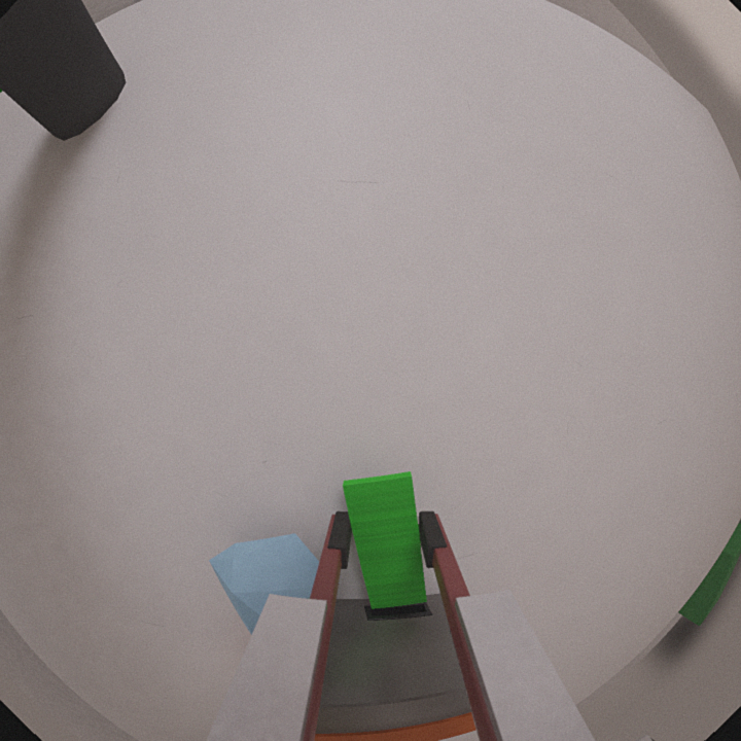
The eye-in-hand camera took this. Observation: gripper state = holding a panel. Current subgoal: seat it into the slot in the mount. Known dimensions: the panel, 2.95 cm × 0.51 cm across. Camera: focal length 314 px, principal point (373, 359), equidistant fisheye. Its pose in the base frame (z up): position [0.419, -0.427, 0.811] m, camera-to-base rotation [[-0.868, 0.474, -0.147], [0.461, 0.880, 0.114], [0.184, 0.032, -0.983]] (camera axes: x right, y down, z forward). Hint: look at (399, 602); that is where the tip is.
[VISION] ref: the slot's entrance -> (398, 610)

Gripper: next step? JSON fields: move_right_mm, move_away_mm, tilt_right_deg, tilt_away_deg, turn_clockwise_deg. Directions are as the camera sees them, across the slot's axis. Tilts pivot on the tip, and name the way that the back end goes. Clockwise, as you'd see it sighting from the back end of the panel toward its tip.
{"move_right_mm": 1.0, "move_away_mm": -0.3, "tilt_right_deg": 15, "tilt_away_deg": 8, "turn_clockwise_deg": -11}
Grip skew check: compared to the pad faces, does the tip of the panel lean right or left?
Right
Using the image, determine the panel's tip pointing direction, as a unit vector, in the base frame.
[0.33, 0.95, -0.01]
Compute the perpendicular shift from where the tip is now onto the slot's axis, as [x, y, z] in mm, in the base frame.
[-0.6, 0.4, 0.7]
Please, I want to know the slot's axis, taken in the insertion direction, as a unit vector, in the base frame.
[0.59, 0.81, 0.00]
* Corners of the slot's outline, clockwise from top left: (369, 608), (423, 604), (427, 611), (372, 616)
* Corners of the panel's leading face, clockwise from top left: (371, 602), (425, 595), (427, 601), (371, 608)
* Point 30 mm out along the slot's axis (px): (409, 572)
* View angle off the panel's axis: 42°
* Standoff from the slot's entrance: 6.0 mm
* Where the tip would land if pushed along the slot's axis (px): (397, 609)
